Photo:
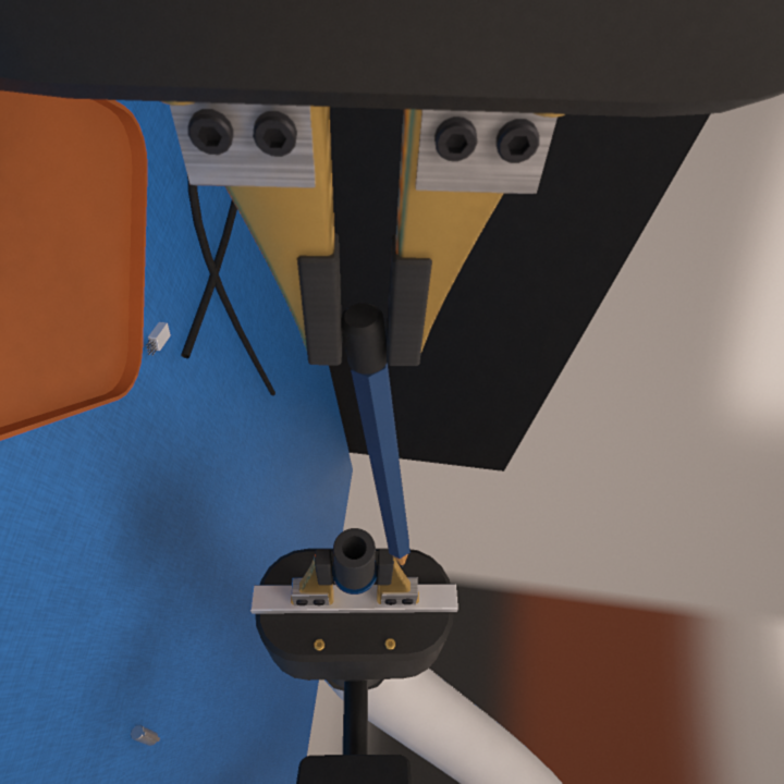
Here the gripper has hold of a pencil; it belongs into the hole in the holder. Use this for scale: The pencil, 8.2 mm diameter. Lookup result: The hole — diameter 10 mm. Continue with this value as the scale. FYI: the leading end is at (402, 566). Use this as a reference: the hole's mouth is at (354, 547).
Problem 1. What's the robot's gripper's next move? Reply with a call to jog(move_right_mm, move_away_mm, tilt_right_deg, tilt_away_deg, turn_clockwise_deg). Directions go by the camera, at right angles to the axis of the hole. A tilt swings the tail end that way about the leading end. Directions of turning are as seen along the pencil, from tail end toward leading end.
jog(-19.0, 11.9, 7, 0, 0)
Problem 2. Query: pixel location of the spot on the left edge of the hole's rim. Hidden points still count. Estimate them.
(342, 546)
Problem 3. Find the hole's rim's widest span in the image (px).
25 px
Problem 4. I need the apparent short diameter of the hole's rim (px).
24 px
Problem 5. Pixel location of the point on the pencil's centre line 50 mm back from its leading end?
(393, 509)
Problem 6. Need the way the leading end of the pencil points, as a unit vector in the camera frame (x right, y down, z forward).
[0.07, 0.58, 0.81]
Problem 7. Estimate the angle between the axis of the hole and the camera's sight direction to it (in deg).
21°
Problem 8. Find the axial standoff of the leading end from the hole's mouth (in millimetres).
16.4 mm
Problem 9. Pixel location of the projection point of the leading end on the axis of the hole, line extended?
(354, 532)
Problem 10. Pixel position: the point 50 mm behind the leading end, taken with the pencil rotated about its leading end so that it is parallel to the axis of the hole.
(412, 510)
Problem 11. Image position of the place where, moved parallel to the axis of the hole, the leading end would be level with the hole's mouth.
(400, 580)
